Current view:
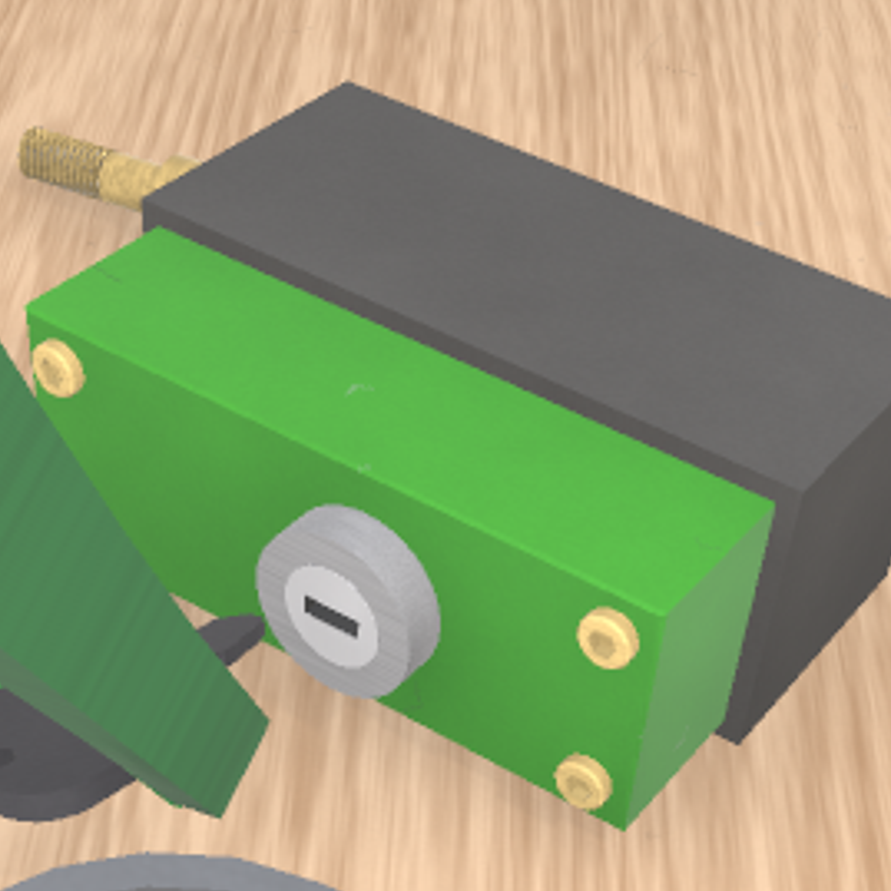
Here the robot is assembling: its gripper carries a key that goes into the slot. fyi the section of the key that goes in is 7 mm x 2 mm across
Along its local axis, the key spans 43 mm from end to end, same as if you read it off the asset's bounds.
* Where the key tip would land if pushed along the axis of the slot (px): [287, 599]
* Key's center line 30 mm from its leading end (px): [65, 733]

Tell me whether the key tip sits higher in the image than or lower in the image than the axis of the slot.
Higher

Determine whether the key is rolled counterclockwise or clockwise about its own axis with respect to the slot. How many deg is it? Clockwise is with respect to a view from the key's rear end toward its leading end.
Counterclockwise, 14 degrees

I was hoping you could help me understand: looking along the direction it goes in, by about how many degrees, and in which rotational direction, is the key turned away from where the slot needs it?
14° counterclockwise

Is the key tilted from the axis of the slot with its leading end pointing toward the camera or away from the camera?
Away

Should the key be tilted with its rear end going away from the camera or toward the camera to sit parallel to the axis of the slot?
Away

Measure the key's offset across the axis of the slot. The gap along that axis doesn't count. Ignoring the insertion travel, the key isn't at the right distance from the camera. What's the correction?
Bring it closer to the camera.

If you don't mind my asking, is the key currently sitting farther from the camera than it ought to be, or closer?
farther
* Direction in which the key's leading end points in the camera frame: [0.56, -0.48, 0.67]
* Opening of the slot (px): [331, 617]
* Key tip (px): [257, 623]

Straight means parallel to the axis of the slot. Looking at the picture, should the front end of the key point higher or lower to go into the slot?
higher

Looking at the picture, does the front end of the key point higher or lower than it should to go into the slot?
lower
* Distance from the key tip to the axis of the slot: 6 mm
